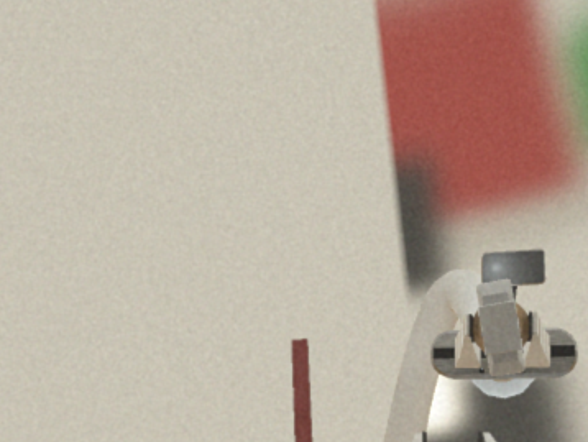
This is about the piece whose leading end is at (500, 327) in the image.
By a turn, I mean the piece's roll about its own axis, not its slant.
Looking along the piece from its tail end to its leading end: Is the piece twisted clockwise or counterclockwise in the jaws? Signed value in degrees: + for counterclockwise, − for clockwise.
-8
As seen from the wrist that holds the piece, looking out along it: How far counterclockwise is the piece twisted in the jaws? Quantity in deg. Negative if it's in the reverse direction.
-8
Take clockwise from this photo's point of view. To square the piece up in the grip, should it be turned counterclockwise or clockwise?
clockwise
